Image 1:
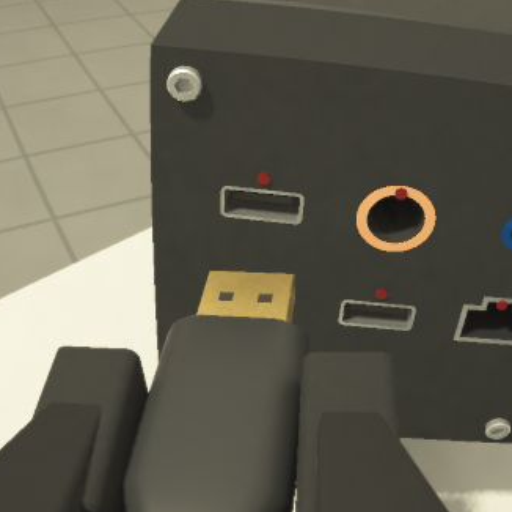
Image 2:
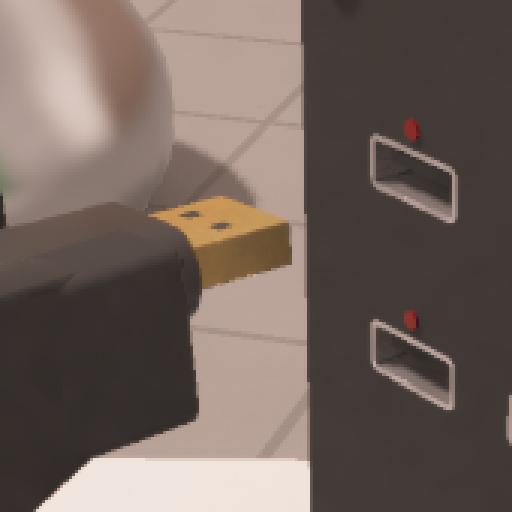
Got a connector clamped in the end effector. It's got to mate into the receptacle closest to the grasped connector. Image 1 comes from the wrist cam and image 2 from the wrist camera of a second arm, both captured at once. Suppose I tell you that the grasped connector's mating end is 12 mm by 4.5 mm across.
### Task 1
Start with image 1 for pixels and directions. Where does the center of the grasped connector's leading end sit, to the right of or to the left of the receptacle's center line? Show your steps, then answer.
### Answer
Leading end at (252, 283), receptacle at (261, 205)
Gap along the axis ≈ 20.0 mm
Pushed straight in, it lands at (266, 205)
Its miss has a component of 4.3 px right
Scale that way ≈ 6.14 px/mm
Offset = 4.3 / 6.14 = 0.7 mm
Answer: Right
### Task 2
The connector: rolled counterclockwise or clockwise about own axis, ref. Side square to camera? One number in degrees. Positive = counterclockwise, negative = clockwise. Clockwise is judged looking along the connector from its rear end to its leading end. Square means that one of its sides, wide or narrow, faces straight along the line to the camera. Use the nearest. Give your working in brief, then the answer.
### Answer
Across its leading end, its midline runs from (211, 282) to (295, 285)
Square to the camera, that would run from (211, 274) to (294, 293)
So it's rolled about 14° counterclockwise
Answer: +14
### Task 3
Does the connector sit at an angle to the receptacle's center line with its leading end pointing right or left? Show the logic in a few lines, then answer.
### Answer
Leading end at (252, 283)
30 mm back along its center line: (215, 450)
If it were straight, that would be at (225, 453)
The difference has a component of 10.1 px left
At about 8.97 px/mm, that's 10.1 / 8.97 = 1.1 mm
Its rear end leans asin(1.1 / 30) = 2° that way, so its leading end points right
Answer: Right
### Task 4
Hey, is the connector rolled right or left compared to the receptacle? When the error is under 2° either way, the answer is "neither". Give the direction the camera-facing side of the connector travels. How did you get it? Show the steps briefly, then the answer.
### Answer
Across its leading end, its midline runs from (211, 282) to (295, 285)
Matched to the receptacle, that would run from (211, 278) to (294, 289)
So it's rolled about 7° left
Answer: Left
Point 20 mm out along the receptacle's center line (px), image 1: (247, 283)
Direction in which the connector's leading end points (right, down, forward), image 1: [0.05, -0.53, 0.85]
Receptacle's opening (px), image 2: (413, 177)
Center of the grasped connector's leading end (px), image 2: (257, 229)
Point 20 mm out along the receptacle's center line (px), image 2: (253, 226)
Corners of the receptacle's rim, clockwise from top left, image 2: (375, 138), (452, 173), (452, 218), (375, 181)
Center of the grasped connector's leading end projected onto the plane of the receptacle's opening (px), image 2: (417, 179)
